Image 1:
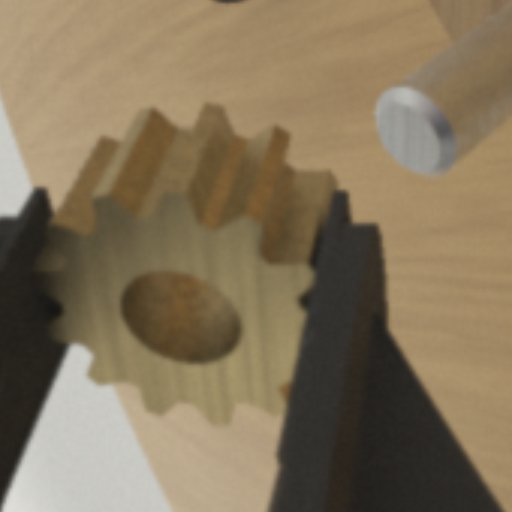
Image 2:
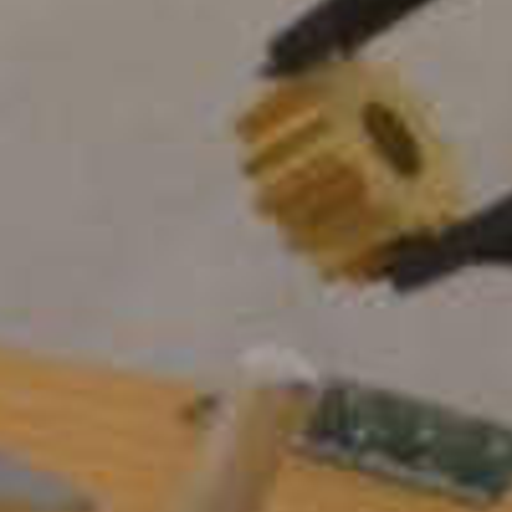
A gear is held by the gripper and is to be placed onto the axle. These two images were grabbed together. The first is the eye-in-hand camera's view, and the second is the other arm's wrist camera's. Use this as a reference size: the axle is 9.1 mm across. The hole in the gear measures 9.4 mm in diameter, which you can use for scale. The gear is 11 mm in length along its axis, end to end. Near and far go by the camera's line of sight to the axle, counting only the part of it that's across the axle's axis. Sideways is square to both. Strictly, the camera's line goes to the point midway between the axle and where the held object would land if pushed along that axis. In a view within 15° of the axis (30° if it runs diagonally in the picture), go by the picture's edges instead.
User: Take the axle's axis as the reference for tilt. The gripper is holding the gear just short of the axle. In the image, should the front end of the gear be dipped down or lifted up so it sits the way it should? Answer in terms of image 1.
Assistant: down
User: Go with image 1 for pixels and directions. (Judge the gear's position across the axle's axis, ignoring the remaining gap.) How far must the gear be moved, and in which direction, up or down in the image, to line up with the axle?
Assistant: 4.0 mm down
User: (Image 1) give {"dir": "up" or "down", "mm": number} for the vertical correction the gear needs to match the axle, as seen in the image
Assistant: {"dir": "down", "mm": 4.0}
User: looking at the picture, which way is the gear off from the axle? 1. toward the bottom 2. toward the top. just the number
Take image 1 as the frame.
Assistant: 2
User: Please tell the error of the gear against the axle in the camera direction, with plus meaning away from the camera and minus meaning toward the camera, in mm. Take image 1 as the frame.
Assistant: +4.6 mm
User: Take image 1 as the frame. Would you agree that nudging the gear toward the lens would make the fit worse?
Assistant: No
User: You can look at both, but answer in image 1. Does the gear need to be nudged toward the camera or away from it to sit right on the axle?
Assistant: Toward it
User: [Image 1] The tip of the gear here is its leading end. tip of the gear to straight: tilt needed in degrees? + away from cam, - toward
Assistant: -24.9°
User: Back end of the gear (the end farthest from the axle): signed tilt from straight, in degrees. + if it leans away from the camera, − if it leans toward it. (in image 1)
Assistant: -24.9°
